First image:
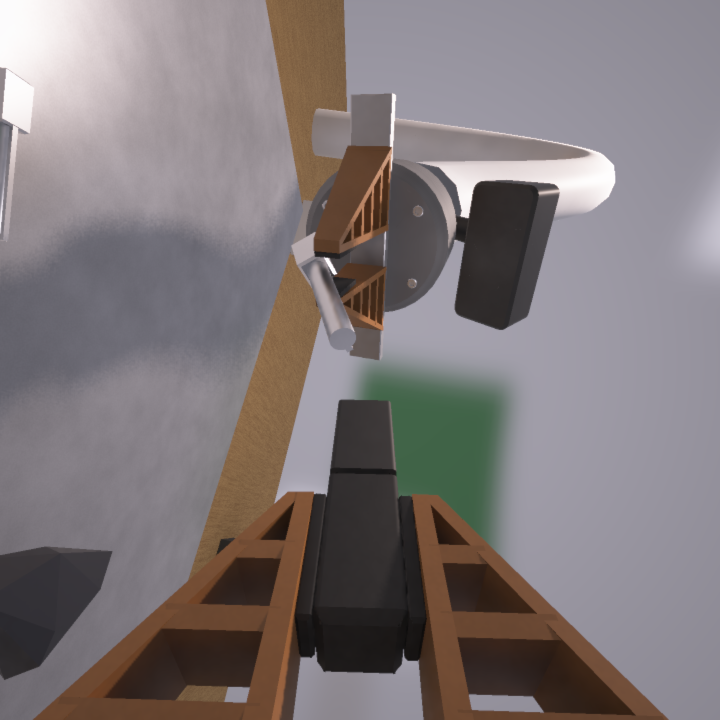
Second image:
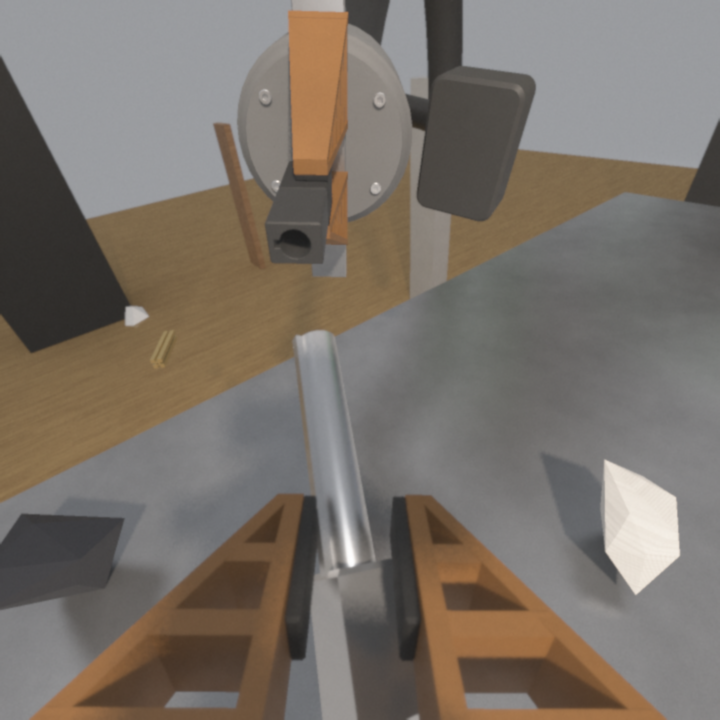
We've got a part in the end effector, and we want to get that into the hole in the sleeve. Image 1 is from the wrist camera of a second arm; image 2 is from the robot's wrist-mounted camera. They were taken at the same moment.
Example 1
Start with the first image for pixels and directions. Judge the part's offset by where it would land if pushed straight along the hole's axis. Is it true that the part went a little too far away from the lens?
No
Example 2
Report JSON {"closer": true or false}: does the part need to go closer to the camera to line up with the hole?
{"closer": false}
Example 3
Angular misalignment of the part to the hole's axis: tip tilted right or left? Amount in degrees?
right, 16°
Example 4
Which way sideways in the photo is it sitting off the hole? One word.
left
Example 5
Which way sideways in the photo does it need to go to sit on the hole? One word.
right
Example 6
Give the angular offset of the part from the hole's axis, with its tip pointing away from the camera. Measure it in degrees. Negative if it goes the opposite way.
10
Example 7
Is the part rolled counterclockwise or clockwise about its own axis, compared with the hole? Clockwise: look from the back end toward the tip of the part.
clockwise
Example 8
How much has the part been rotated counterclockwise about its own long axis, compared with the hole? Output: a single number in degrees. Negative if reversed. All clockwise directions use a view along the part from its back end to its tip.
-26
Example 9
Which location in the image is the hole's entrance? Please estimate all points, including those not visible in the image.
(364, 424)
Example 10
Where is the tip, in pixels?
(342, 339)
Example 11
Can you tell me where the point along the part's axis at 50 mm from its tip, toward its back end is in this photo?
(315, 265)
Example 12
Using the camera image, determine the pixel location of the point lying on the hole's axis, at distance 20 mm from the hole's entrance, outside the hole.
(365, 380)
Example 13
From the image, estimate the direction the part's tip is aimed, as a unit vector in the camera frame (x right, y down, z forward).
[0.25, 0.63, -0.74]
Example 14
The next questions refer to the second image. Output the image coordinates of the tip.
(316, 340)
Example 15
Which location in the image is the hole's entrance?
(295, 244)
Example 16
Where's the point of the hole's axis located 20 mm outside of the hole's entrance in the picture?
(284, 287)
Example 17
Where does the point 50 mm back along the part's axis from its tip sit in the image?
(356, 596)
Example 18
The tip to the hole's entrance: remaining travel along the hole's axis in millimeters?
31 mm
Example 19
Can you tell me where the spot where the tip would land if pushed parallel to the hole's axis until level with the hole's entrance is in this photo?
(325, 267)
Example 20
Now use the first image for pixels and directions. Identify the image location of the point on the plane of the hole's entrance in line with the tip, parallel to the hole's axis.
(334, 396)
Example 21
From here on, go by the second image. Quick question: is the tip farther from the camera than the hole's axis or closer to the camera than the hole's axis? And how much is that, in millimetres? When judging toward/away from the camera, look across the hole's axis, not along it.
farther, 5 mm
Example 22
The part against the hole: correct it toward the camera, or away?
toward the camera
